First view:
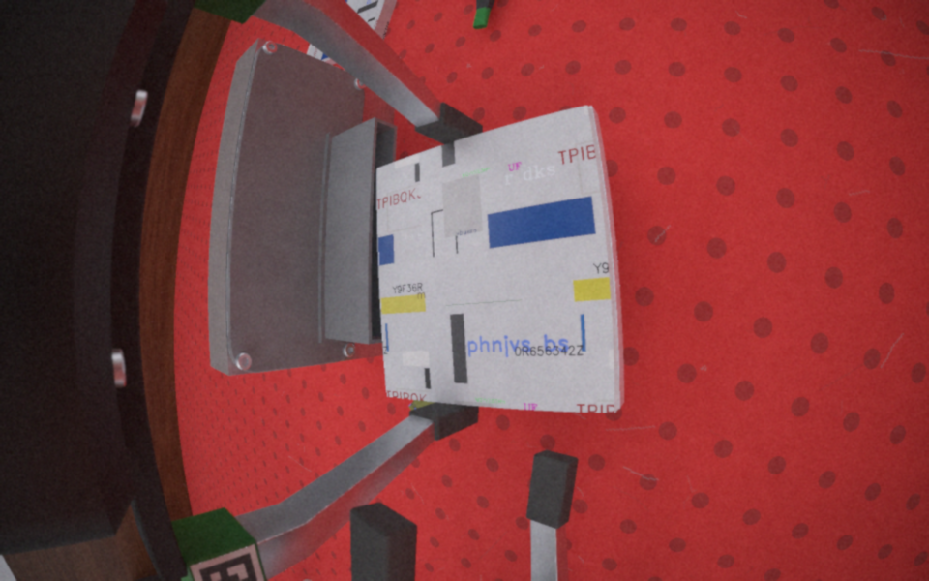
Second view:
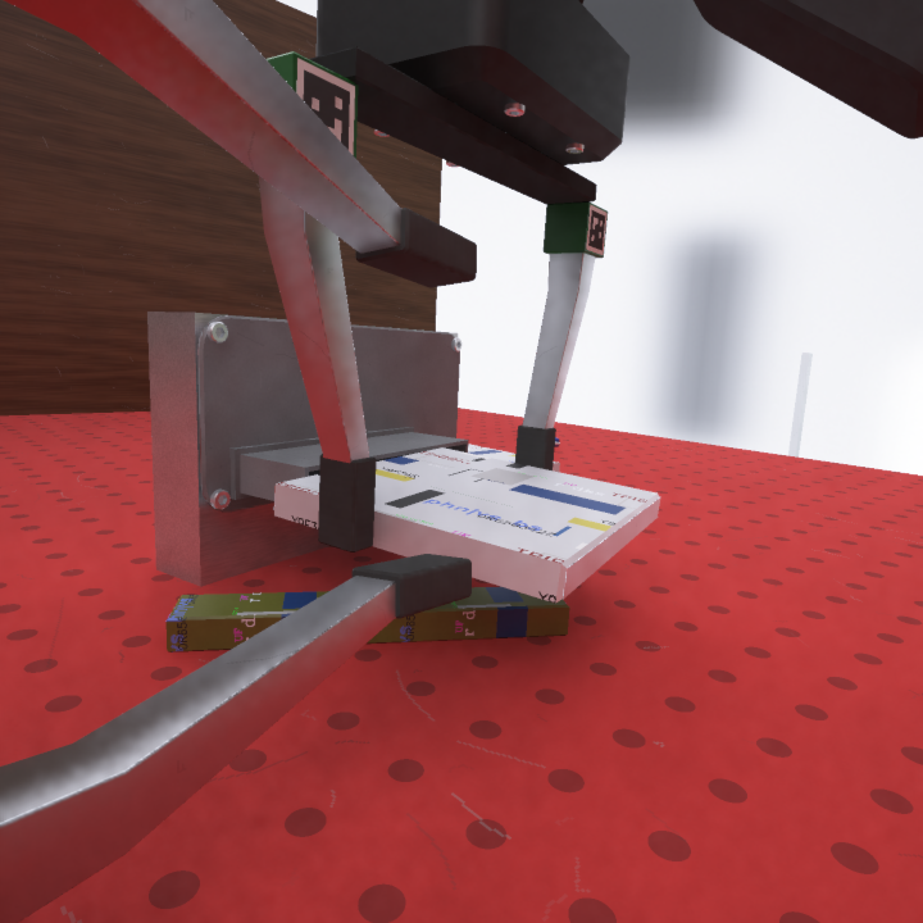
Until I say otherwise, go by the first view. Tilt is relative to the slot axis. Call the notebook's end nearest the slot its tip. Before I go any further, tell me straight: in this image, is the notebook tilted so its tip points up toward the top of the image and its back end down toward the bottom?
No

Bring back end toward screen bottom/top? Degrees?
Toward screen bottom, 3.3°

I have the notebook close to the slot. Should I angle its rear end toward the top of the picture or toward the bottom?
Bottom

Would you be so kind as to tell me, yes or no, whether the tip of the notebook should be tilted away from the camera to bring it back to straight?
Yes

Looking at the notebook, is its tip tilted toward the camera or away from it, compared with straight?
toward

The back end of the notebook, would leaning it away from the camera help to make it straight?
No

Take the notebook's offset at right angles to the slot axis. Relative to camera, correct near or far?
Far

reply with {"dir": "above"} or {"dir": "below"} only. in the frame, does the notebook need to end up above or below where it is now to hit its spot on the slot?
{"dir": "above"}

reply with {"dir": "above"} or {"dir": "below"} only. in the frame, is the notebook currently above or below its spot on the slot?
{"dir": "below"}

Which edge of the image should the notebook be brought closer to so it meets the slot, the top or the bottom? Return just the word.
top
